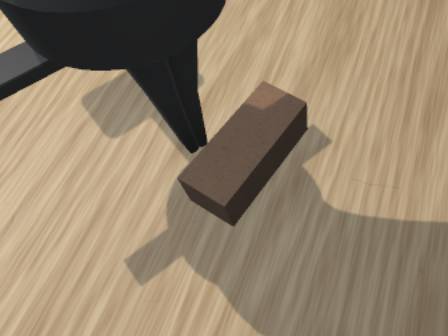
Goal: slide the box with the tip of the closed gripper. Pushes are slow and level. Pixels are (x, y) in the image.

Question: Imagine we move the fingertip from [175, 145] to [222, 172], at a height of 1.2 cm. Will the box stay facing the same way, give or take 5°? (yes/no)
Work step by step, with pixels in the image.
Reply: In the image, it goes mostly right.
The center of mass is at [248, 151].
The push's line passes below the center of mass.
Pushing right, below the center of mass, turns it counterclockwise.
Answer: no
